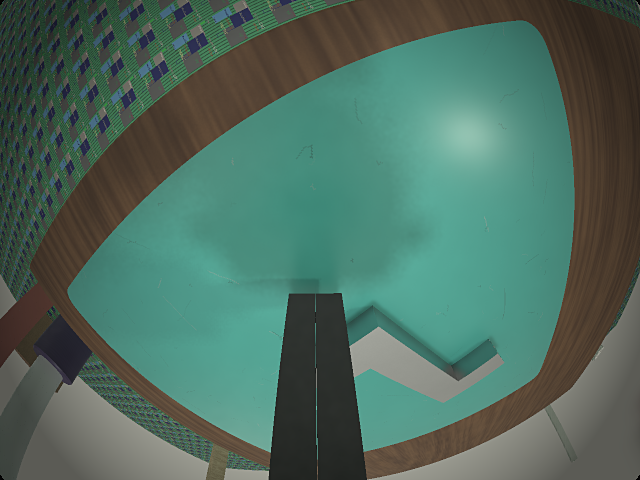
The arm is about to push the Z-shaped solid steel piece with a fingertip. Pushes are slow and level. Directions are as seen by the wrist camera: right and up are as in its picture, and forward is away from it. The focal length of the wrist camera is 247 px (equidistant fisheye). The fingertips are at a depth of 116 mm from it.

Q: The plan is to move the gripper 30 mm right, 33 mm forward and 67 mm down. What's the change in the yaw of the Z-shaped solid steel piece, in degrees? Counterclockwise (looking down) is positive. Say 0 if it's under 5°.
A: 21
